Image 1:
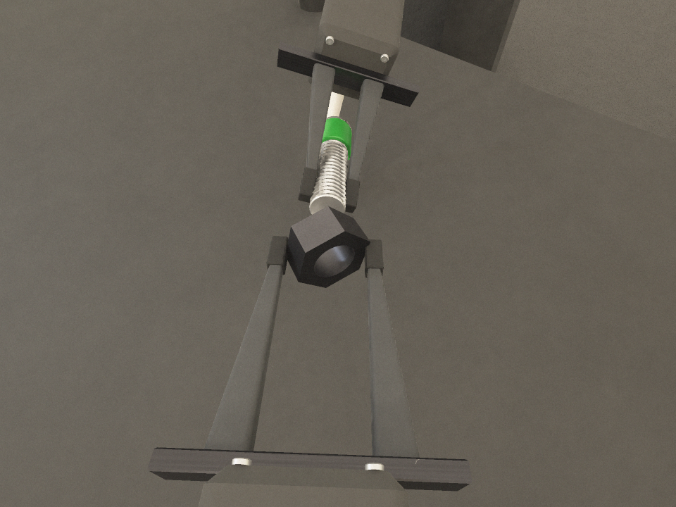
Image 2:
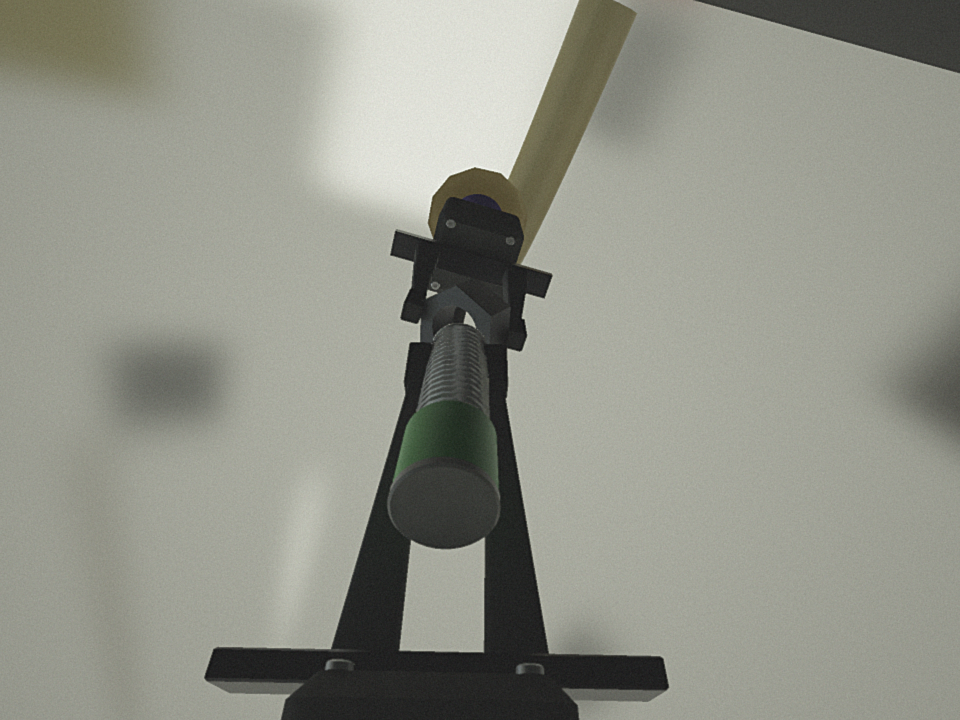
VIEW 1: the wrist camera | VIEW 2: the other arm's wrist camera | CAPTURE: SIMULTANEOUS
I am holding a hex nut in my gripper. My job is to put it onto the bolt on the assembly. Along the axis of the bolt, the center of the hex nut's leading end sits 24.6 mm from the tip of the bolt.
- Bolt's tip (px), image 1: (327,209)
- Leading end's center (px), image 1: (319,236)
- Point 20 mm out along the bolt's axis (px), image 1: (324,236)
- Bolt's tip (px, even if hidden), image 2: (459,347)
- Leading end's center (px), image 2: (453,330)
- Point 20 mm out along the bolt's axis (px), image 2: (461,325)
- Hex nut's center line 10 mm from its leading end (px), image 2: (466,324)
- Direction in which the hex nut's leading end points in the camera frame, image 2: [-0.46, 0.29, -0.84]
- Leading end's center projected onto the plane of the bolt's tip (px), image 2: (450,358)
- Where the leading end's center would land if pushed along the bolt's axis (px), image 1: (323,202)
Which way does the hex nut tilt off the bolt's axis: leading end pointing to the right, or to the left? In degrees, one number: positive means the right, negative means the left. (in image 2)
-27.9
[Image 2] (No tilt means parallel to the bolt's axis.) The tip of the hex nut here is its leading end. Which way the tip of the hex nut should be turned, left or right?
It should be turned to the right.
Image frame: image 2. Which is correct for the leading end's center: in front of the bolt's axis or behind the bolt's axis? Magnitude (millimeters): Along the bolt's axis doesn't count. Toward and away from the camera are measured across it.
4.4 mm behind
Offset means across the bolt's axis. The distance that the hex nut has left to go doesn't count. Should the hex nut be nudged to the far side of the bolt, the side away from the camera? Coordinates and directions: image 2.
No
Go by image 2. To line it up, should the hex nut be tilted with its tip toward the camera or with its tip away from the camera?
Tilt it 3.2° with its tip away from the camera.
